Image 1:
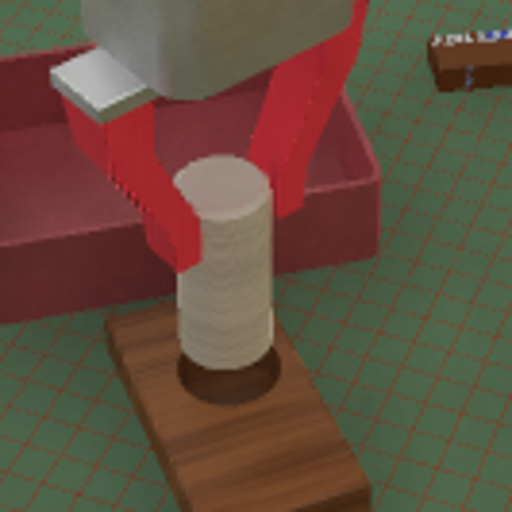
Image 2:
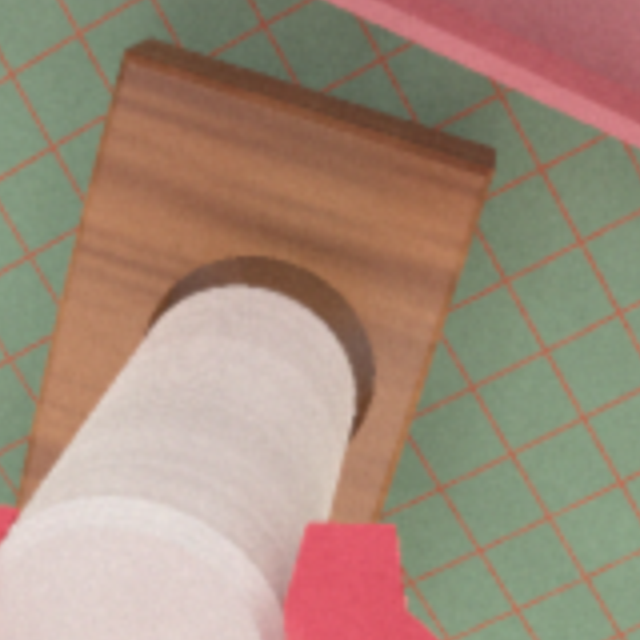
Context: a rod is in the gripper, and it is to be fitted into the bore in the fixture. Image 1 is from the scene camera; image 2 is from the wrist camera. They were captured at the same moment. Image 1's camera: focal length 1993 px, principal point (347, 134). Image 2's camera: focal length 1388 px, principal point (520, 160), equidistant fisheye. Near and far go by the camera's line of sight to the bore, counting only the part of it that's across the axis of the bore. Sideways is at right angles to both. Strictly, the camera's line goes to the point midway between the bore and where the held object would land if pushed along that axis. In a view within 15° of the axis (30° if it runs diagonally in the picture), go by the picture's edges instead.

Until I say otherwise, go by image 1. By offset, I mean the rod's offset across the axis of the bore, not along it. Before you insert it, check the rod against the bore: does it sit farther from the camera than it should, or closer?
Farther
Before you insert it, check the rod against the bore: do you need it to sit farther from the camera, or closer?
Closer
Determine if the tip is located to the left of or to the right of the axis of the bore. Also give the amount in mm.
left, 0.5 mm
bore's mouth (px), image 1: (229, 367)
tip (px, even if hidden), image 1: (226, 341)
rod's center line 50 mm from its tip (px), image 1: (222, 221)
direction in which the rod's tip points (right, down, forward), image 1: [-0.01, 0.77, 0.63]
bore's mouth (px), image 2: (257, 370)
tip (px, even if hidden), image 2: (247, 387)
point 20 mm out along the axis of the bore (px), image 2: (231, 426)
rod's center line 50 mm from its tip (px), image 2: (162, 571)
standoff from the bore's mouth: 10.2 mm
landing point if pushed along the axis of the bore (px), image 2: (259, 360)
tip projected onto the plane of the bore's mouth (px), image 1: (227, 364)
